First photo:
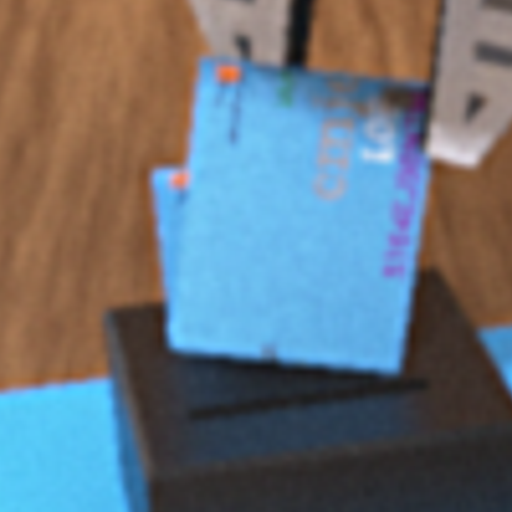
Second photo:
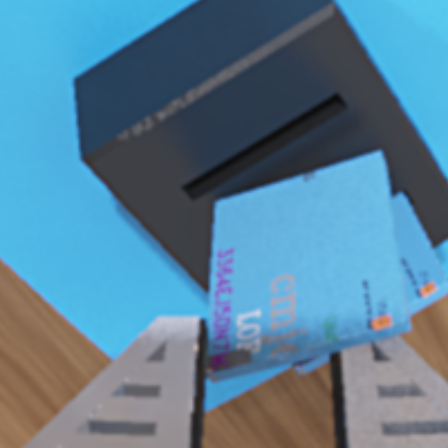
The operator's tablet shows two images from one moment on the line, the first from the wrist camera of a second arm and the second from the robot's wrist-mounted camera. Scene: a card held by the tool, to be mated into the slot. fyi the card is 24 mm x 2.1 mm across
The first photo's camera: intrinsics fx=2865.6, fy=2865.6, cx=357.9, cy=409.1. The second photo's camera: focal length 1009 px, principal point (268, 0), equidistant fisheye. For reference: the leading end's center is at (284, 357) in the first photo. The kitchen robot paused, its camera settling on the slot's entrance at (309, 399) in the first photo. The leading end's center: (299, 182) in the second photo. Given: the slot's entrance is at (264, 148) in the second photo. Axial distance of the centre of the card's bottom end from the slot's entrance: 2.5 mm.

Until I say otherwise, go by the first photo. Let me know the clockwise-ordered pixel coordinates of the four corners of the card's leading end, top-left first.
(171, 340), (397, 364), (398, 373), (170, 349)

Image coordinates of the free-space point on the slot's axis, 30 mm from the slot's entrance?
(286, 122)

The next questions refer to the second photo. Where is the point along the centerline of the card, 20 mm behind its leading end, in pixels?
(303, 282)

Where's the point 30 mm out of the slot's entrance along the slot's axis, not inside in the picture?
(318, 300)

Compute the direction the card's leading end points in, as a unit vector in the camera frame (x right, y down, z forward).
[0.00, -0.46, 0.89]

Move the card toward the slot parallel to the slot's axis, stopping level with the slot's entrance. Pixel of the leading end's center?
(295, 171)

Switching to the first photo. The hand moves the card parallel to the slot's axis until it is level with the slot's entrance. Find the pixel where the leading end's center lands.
(286, 379)

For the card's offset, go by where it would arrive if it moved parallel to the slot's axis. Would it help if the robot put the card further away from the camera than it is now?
No

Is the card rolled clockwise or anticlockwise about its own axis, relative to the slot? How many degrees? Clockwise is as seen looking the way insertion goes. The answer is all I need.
9° clockwise

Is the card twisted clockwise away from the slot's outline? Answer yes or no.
Yes

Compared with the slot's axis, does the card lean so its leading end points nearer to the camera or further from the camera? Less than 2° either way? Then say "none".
further

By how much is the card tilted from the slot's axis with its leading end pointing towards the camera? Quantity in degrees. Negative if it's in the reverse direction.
-5

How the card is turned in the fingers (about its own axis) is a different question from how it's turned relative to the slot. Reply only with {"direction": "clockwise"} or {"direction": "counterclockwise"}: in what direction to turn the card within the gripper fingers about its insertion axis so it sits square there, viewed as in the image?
{"direction": "clockwise"}

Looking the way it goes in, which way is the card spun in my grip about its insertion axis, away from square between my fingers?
Counterclockwise

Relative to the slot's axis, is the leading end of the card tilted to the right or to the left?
left

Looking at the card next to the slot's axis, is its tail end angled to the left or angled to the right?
right

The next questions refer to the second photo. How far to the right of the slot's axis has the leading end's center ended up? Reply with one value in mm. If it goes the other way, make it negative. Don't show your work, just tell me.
2.9

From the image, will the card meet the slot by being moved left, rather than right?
Yes
